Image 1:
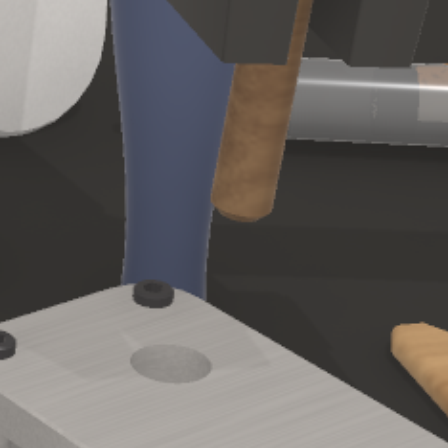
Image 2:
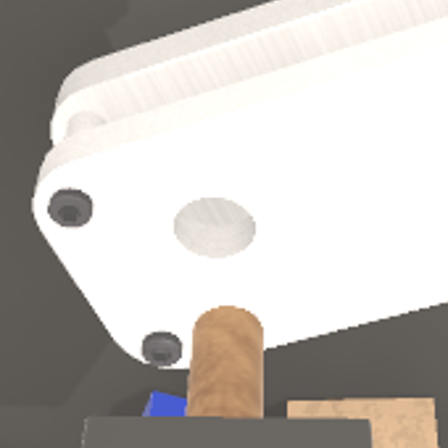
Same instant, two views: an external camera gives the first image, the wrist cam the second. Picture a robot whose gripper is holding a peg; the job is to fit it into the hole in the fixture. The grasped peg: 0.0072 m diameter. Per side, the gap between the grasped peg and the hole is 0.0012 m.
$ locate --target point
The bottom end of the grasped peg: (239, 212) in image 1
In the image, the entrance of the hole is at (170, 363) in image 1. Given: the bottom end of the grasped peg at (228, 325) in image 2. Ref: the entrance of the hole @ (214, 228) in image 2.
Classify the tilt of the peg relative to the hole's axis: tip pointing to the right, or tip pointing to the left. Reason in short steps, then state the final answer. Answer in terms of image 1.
Tip at (239, 212)
10 mm back along its center line: (254, 134)
If it were straight, that would be at (245, 134)
The difference has a component of 8.4 px to the right
At about 8.8 px/mm, that's 8.4 / 8.8 = 1.0 mm
Its rear end leans asin(1.0 / 10) = 6° that way, so its tip points to the left
Final answer: left
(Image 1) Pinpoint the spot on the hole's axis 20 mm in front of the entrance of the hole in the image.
(182, 212)
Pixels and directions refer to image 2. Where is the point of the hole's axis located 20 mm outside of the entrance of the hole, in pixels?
(204, 359)
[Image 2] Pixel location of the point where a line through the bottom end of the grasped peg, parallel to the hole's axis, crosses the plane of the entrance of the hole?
(237, 189)
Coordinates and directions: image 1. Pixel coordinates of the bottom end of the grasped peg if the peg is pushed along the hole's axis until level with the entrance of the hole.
(226, 370)
